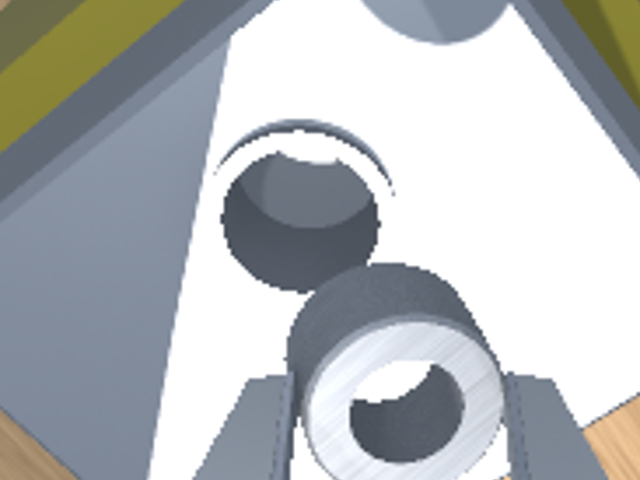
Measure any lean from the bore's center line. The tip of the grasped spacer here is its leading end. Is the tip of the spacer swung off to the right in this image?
No.
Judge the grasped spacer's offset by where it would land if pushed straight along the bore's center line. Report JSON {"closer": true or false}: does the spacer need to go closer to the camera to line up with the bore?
{"closer": false}
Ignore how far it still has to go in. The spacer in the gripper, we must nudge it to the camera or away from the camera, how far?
Away from the camera, 7.5 mm.
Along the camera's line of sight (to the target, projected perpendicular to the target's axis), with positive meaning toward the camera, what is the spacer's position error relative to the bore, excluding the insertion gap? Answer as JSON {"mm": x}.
{"mm": 7.5}
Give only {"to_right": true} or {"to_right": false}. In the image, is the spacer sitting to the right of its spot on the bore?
{"to_right": true}
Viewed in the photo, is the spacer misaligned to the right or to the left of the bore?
Right
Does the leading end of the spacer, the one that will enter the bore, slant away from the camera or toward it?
away
